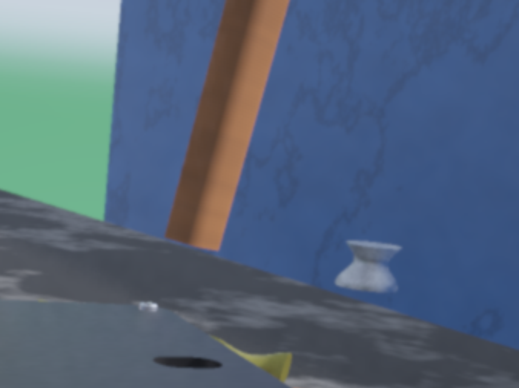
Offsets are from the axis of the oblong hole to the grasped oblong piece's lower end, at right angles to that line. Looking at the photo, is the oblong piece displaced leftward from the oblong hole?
Yes

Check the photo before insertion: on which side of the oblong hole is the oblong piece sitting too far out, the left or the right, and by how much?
The left, 1.8 mm

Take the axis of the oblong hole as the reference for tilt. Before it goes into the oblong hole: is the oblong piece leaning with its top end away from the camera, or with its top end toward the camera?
away

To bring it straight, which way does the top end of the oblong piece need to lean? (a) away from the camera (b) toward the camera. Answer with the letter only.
b

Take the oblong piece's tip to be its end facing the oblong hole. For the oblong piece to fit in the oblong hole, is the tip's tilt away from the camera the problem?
No

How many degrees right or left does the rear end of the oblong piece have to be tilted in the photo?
9° left.
